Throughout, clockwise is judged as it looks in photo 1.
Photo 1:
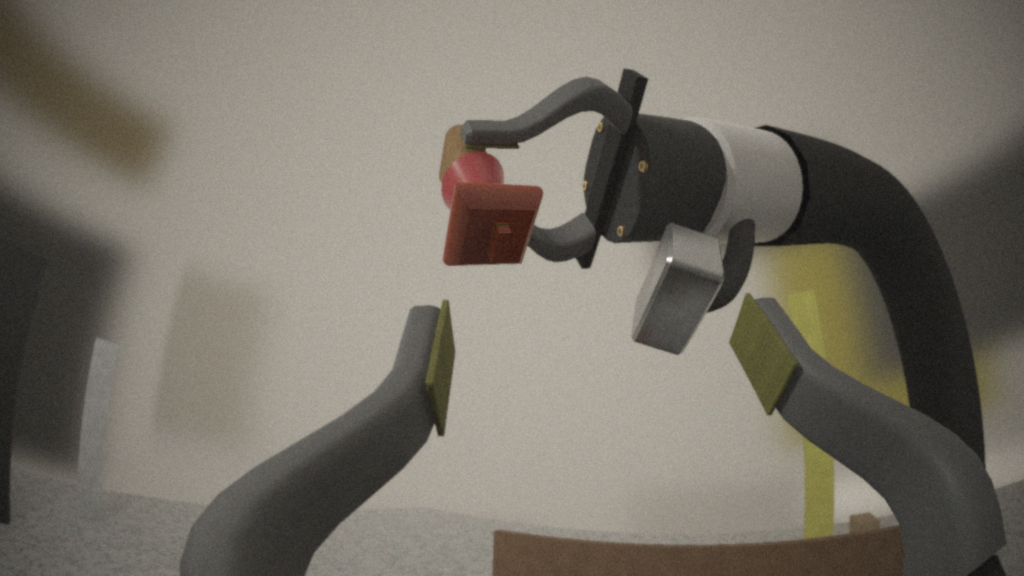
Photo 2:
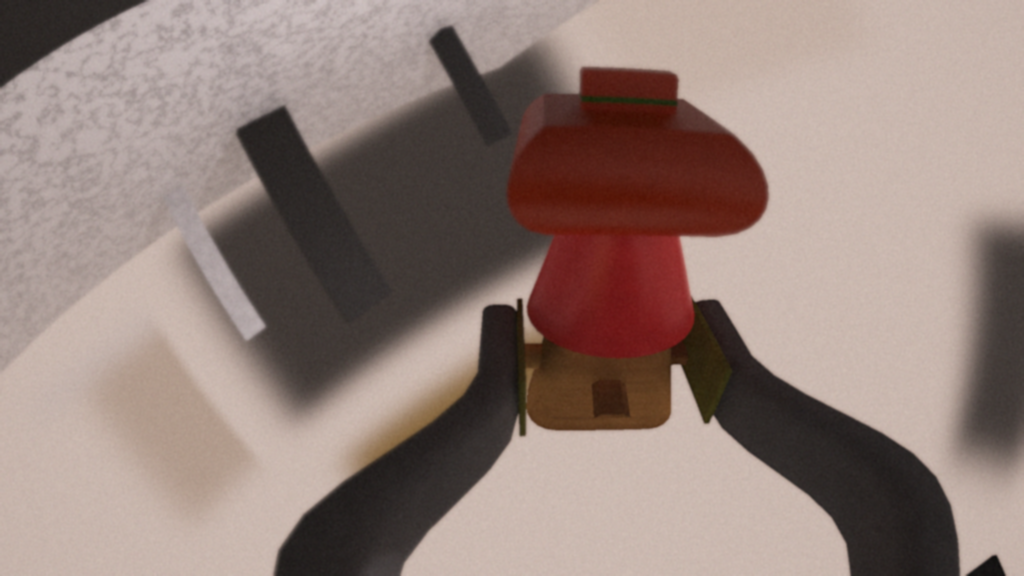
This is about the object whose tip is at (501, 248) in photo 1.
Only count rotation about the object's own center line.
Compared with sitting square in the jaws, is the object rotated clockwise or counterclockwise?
clockwise
